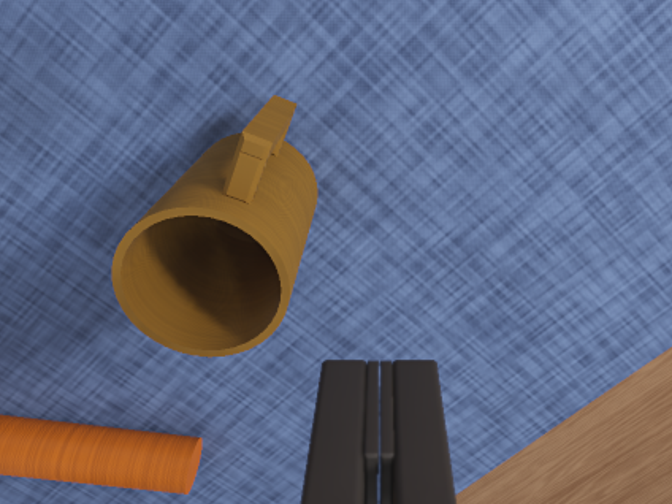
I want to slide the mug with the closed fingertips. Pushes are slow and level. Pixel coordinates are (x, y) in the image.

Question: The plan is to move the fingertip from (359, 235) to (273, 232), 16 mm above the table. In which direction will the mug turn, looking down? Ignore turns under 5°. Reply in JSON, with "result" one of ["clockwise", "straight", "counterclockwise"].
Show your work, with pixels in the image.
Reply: In the image, it goes mostly left.
The center of mass is at (240, 213). Projected to the push's height, it's at (253, 192).
The push's line passes below the center of mass.
Pushing left, below the center of mass, turns it clockwise.
Answer: {"result": "clockwise"}
